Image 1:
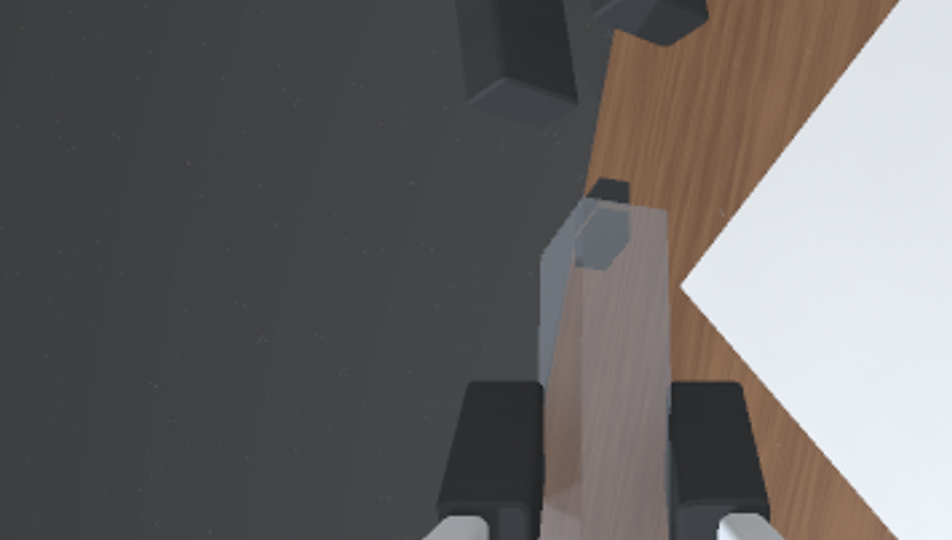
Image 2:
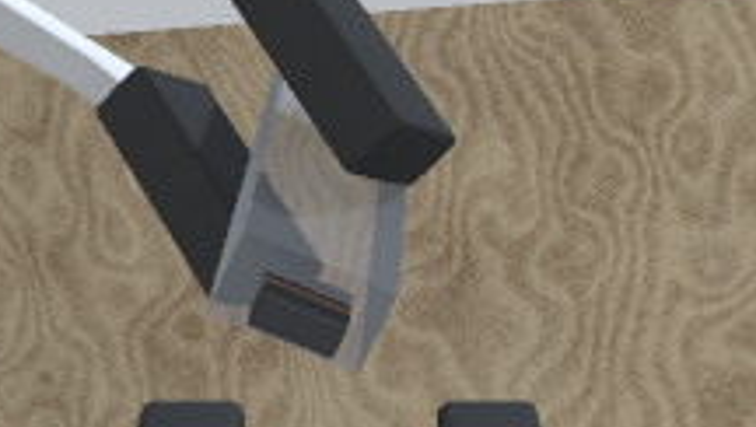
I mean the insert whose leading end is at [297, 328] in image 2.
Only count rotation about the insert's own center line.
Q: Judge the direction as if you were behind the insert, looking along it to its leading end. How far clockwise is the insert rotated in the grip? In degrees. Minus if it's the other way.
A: 19
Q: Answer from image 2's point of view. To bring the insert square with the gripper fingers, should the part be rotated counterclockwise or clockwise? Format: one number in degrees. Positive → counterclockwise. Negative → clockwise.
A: -19
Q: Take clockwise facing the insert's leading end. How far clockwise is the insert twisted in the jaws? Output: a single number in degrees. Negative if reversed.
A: -19
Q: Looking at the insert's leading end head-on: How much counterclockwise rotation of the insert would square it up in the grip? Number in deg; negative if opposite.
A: -19
